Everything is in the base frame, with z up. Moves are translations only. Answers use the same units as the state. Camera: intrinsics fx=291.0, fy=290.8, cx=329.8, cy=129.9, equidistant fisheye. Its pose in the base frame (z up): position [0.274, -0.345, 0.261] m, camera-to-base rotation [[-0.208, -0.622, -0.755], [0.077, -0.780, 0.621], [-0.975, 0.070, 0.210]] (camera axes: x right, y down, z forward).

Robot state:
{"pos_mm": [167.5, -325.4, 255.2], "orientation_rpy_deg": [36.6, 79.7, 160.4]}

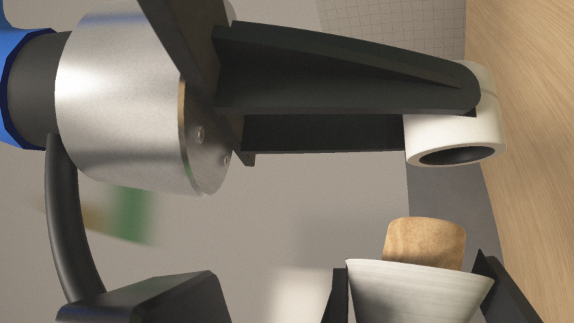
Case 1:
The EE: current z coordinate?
255.2
